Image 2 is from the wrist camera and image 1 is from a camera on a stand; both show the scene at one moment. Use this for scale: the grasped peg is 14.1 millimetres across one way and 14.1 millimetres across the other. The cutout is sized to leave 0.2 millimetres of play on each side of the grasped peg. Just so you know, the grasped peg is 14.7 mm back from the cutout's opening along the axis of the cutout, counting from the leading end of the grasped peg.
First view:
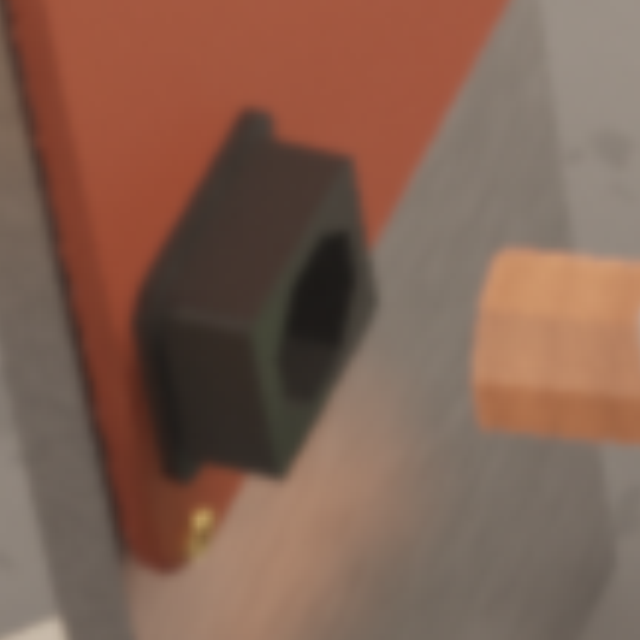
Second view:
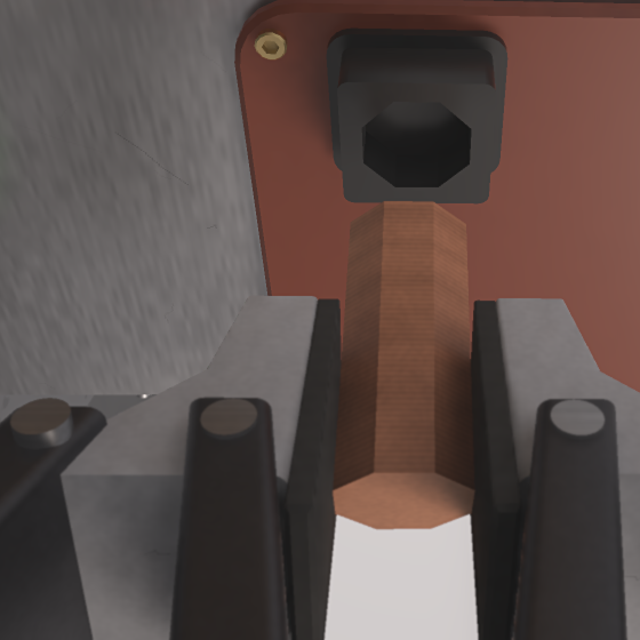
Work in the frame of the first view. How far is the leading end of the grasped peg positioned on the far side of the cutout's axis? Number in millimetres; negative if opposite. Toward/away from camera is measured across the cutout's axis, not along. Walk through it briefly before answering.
The first view: tip at [497, 338], cutout at [316, 318]
The second view: tip at [408, 237], cutout at [416, 146]
Let g be the gap along the axis, d the offset away from the first view's camera, and s the offset downward in the first view
s ≈ -1.8 mm
In the first view it looks 14.6 mm out along the axis: 0.94 g + 0.35 d = 14.6
In the second view it looks -0.9 mm across the axis (right is positive): -0.79 d - 0.61 s = -0.9
Solving: g = 14.6 mm, d = 2.5 mm
So: 2.5
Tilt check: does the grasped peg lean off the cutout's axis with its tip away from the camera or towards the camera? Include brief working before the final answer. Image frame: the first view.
If it were straight, the grasped peg would be seen about 71° from end-on
It's seen about 77° from end-on
Its tail end leans 77 - 71 = 6° away from the camera, so its tip points towards the camera
So: Towards
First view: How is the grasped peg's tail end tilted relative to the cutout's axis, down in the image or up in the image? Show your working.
Tip at [497, 338]
10 mm back along its center line: [616, 351]
If it were straight, that would be at [610, 365]
The difference has a component of 15.2 px up in the image
At about 12.45 px/mm, that's 15.2 / 12.45 = 1.2 mm
Its tail end leans asin(1.2 / 10) = 7° that way, so its tip points down in the image
So: Up
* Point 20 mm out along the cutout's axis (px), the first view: [542, 372]
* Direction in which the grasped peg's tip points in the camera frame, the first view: [-0.99, -0.08, 0.13]
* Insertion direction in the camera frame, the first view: [-0.95, -0.18, 0.24]
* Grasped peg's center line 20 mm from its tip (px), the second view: [405, 380]
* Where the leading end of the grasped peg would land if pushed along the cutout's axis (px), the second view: [410, 163]
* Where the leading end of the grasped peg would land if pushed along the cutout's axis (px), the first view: [332, 299]
